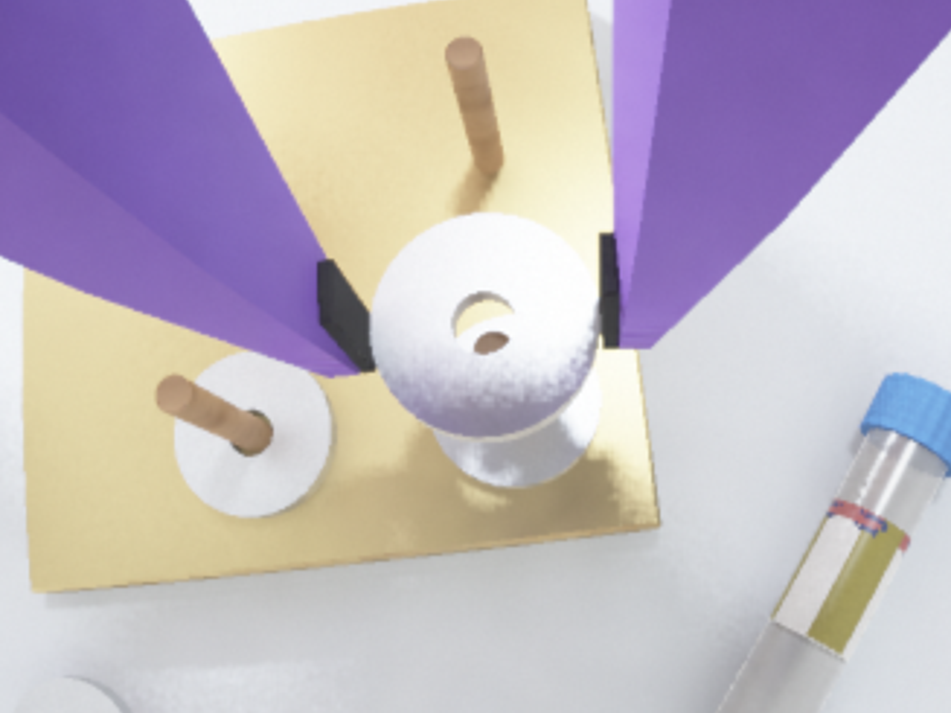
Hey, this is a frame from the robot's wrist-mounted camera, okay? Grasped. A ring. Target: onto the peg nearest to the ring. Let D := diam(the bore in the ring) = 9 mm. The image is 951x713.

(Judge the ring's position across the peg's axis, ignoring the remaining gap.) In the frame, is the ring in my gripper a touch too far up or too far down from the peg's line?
up
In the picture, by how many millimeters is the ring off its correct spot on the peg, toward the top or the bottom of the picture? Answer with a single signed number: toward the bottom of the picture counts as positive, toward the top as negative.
-1.1 mm
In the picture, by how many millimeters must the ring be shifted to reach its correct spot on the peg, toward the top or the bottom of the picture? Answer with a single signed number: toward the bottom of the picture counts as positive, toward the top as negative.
+1.1 mm
